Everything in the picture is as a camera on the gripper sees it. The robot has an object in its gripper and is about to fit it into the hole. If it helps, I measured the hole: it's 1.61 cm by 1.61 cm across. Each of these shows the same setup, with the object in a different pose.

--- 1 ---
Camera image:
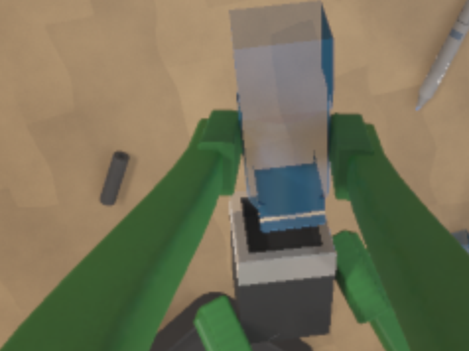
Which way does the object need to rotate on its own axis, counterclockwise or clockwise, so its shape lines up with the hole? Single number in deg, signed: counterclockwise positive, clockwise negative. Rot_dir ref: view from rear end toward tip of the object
1
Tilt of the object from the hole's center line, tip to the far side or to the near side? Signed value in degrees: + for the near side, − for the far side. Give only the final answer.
-4
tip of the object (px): (288, 204)
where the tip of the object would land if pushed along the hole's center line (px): (288, 223)

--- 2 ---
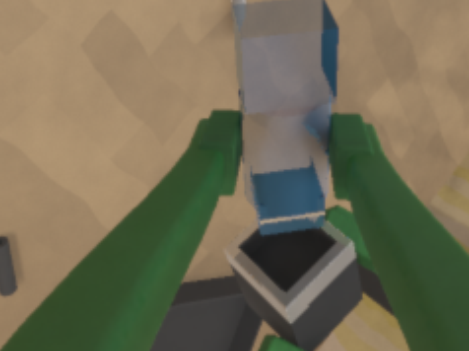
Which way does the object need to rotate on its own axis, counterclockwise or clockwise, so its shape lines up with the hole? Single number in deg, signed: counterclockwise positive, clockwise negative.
32
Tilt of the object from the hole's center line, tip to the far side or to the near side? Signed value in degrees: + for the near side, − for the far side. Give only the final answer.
9
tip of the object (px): (286, 208)
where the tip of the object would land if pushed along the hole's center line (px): (294, 235)

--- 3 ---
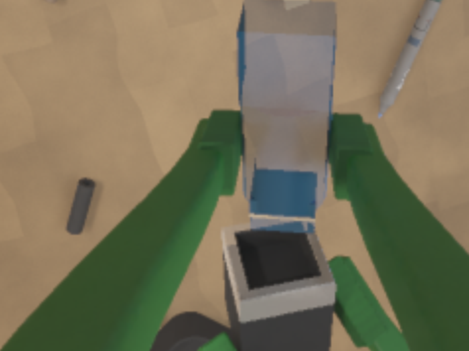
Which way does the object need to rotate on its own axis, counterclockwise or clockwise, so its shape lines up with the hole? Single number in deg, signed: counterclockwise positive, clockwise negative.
18
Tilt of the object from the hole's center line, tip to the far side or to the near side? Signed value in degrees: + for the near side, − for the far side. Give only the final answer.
0
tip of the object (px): (284, 208)
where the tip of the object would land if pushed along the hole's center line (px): (283, 247)

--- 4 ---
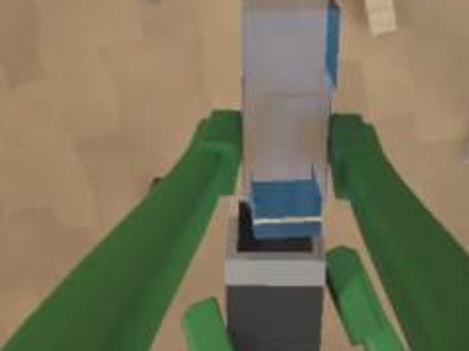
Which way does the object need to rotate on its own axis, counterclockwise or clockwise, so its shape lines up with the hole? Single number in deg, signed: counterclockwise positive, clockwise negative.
-5
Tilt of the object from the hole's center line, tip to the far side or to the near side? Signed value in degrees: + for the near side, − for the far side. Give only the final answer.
6
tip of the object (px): (283, 217)
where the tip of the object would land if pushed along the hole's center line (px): (283, 239)

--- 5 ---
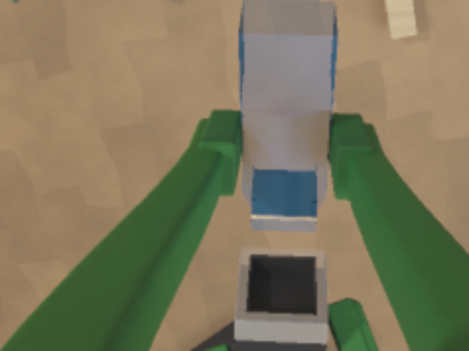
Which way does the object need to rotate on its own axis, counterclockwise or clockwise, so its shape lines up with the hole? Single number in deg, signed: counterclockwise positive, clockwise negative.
0
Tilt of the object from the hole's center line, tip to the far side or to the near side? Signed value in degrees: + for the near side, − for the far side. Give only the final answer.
0
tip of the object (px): (284, 208)
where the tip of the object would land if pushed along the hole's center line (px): (282, 283)

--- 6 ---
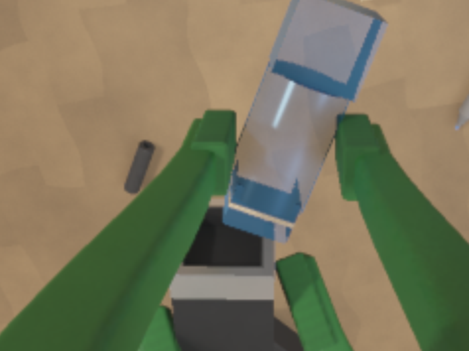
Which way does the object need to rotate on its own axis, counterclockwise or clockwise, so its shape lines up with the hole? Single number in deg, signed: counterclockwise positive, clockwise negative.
2
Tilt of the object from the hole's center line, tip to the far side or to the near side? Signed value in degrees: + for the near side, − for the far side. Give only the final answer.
19
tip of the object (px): (253, 218)
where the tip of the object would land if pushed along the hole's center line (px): (253, 235)

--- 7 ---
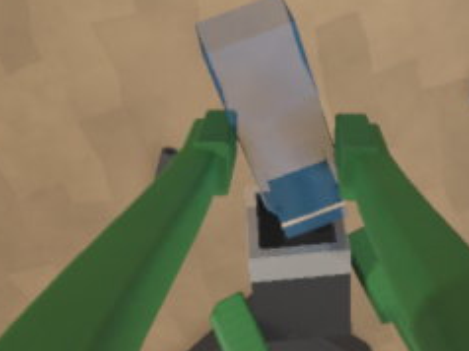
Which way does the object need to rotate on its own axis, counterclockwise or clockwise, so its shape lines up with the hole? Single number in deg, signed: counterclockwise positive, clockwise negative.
-8
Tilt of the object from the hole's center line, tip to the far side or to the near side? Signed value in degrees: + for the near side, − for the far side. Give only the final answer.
0
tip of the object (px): (310, 206)
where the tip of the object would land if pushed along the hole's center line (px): (310, 213)

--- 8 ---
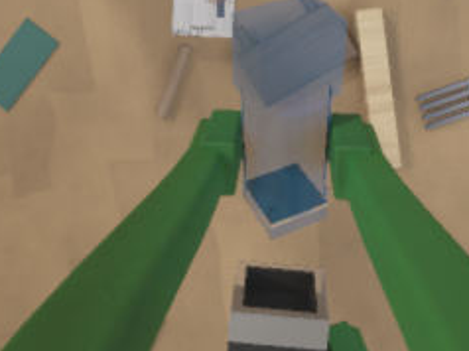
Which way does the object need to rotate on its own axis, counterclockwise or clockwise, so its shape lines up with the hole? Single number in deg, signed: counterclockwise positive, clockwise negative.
-29
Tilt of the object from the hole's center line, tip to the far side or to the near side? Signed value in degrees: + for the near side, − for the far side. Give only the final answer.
-20
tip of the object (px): (284, 208)
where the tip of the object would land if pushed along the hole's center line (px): (276, 292)
